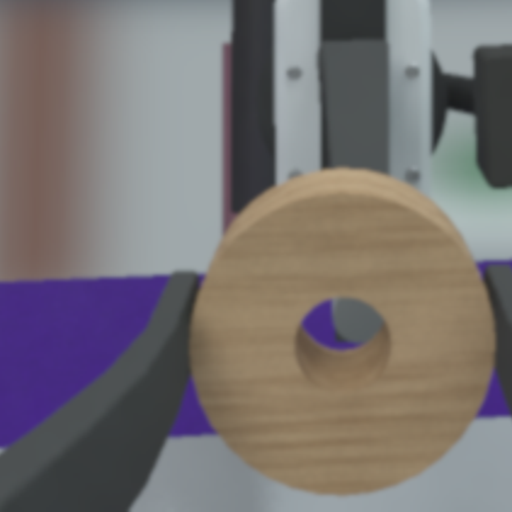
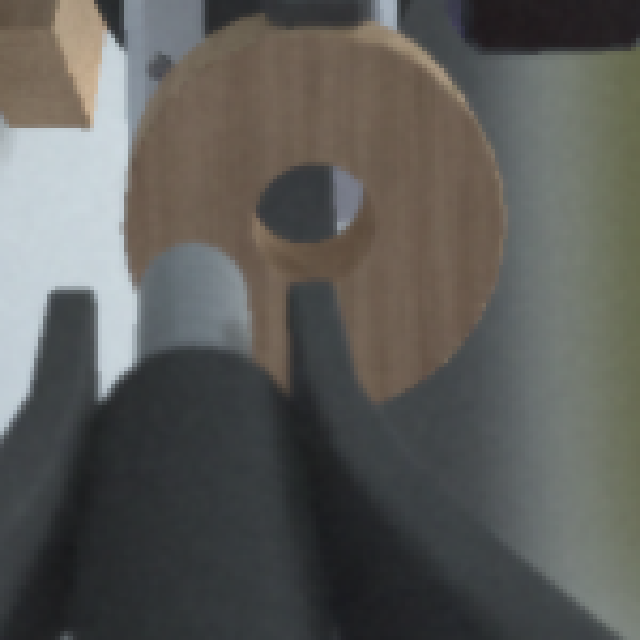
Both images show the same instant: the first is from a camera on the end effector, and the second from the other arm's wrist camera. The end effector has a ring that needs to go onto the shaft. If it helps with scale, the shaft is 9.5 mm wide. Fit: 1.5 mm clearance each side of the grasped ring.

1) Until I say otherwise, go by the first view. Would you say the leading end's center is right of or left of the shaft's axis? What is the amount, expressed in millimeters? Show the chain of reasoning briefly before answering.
Leading end at [342, 306], shaft at [360, 315]
Gap along the axis ≈ 24.6 mm
Pushed straight on, it lands at [342, 241]
Its miss has a component of 16.1 px left
Scale that way ≈ 5.87 px/mm
Offset = 16.1 / 5.87 = 2.7 mm
Final answer: left, 2.7 mm
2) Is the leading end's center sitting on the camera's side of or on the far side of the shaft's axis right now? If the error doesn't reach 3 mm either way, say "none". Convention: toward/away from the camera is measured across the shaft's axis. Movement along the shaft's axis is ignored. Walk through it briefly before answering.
The first view: leading end at [342, 306], shaft at [360, 315]
The second view: leading end at [314, 224], shaft at [191, 298]
Let g be the gap along the axis, d the offset away from the first view's camera, and s the offset to the right in the first view
s ≈ -2.8 mm
In the first view it looks -1.4 mm out along the axis: 0.42 g + 0.91 d + 0.02 s = -1.4
In the second view it looks 12.8 mm across the axis (right is positive): -1.0 d + 0.02 s = 12.8
Solving: g = 24.7 mm, d = -12.9 mm
Final answer: camera's side
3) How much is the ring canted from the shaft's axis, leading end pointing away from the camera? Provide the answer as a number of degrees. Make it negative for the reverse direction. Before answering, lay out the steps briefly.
Leading end at [342, 306]
10 mm back along its center line: [342, 341]
If it were straight, that would be at [342, 341]
The difference has a component of 0.0 px towards the camera
At about 7.56 px/mm, that's 0.0 / 7.56 = 0.0 mm
Its rear end leans asin(0.0 / 10) = 0° that way
Final answer: 0
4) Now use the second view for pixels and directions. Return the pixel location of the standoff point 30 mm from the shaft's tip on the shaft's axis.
[189, 180]
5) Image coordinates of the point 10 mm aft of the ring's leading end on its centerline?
[306, 190]
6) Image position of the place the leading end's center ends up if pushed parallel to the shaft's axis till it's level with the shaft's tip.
[340, 328]
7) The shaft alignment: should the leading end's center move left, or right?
left
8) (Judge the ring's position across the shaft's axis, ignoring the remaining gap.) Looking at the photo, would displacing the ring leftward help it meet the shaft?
Yes
